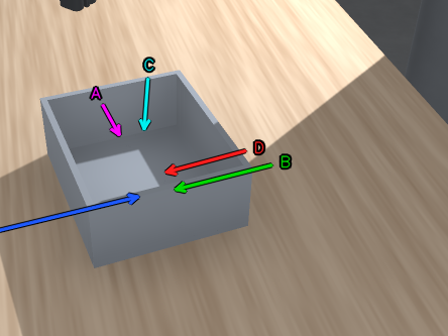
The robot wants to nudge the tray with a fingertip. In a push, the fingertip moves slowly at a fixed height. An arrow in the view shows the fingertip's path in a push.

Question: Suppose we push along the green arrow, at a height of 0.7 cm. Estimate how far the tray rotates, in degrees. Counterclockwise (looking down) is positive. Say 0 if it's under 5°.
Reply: -23

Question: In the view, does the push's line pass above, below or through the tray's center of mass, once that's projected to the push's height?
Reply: Below it

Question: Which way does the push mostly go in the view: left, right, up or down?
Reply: left

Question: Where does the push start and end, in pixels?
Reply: From (271, 165) to (176, 189)
